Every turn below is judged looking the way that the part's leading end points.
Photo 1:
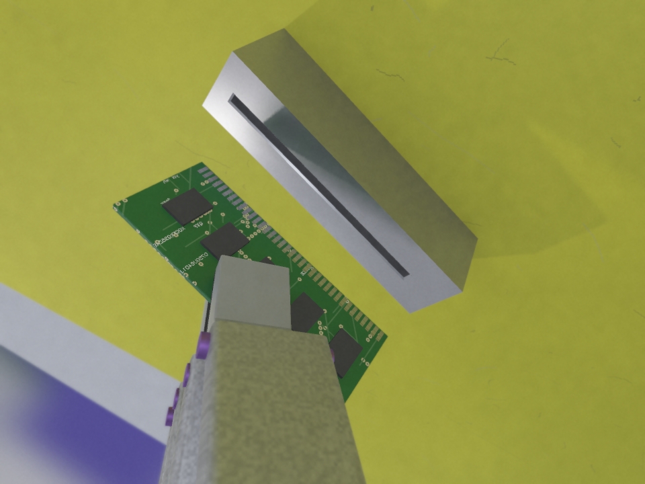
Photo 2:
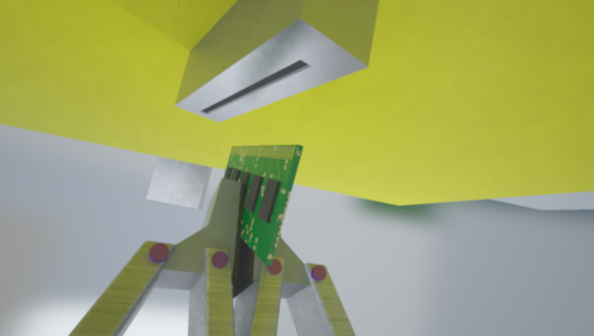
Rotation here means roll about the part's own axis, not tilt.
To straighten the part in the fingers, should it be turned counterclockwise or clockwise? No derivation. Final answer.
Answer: counterclockwise
